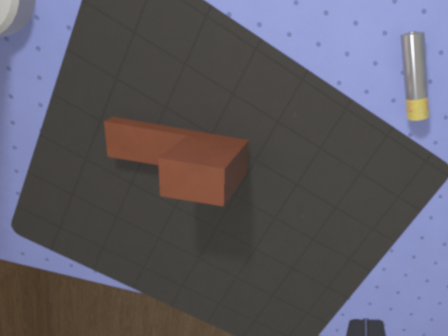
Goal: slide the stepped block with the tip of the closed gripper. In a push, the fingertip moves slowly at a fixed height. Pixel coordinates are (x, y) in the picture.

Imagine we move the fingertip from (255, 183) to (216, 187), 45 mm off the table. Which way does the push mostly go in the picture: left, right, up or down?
left

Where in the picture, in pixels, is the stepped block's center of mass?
(193, 160)

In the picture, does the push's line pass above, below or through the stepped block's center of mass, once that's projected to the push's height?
Below it

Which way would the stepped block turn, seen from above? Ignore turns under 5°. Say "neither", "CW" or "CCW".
CW
